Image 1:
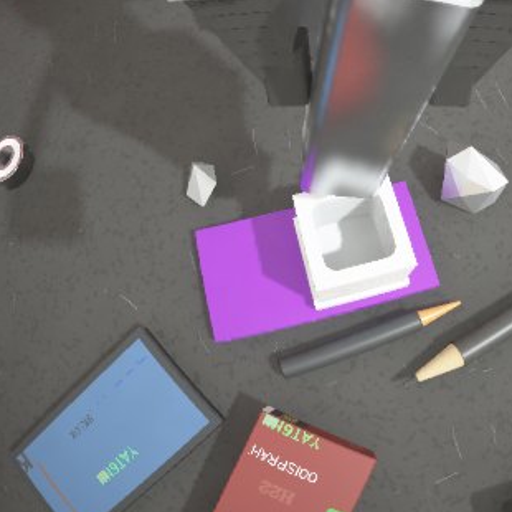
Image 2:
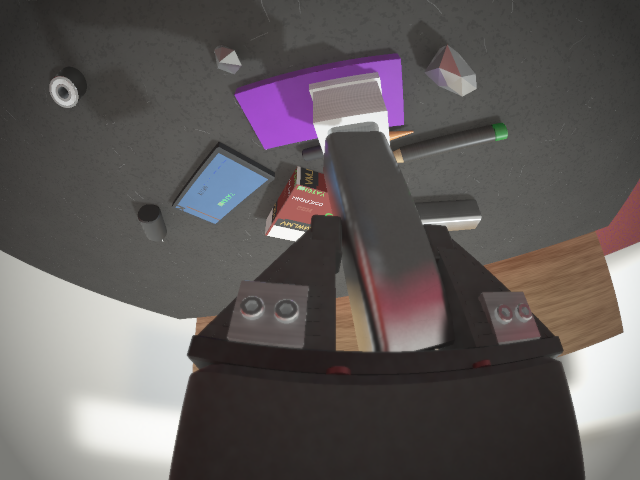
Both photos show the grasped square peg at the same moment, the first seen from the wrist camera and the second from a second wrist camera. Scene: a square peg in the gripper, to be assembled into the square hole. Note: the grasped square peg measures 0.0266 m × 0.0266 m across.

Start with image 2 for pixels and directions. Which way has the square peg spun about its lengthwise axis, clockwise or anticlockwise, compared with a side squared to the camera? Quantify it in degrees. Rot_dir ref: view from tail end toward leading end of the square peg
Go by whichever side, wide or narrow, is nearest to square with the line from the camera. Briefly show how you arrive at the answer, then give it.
Across its leading end, its midline runs from (326,153) to (377,151)
Square to the camera, that would run from (327,160) to (377,144)
So it's rolled about 21° clockwise
Answer: 21° clockwise
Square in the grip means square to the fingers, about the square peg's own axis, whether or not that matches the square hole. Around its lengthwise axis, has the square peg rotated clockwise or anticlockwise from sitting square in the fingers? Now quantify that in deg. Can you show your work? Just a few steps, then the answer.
Across its leading end, its midline runs from (326,153) to (377,151)
Square in the fingers, that would run from (326,153) to (377,151)
So it's rolled about 0°
Answer: 0°
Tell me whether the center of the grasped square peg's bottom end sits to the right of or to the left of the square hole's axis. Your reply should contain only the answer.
left
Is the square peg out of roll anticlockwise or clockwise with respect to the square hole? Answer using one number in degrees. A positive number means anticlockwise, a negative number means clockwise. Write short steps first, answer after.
Across its leading end, its midline runs from (326,153) to (377,151)
Matched to the square hole, that would run from (326,159) to (378,146)
So it's rolled about 16° clockwise
Answer: -16
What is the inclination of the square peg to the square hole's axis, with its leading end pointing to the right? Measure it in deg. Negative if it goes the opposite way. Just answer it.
-8
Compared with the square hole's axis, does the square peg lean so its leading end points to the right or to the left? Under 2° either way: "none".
left
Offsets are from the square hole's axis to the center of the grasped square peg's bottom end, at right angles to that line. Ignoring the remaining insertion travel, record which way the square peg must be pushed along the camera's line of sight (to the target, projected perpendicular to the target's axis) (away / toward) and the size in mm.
Away, 17.1 mm
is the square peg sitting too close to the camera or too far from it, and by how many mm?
too close to the camera, 17.1 mm
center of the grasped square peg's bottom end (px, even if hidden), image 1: (339,161)
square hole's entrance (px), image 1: (353,229)
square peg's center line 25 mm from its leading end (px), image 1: (351,122)
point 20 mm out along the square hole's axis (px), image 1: (355,211)
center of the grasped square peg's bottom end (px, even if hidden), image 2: (352,152)
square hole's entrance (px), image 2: (355,143)
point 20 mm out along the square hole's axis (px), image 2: (359,169)
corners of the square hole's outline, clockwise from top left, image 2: (325,128), (377,120), (381,156), (335,163)
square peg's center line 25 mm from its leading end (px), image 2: (366,194)
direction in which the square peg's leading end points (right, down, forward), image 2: [-0.15, -0.87, 0.48]
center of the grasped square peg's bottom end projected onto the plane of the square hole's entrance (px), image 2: (348,119)
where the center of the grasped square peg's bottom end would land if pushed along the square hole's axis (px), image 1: (338,189)
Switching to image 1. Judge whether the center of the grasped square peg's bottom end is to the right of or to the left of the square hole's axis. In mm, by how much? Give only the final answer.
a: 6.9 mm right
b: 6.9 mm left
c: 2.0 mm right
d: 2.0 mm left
b
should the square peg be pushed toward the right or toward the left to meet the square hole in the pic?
toward the right
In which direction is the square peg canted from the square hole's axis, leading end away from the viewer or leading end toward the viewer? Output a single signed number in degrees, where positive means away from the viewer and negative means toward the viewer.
-2
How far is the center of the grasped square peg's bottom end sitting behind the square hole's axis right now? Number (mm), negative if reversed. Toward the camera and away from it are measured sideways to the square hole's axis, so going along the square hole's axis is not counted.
15.8
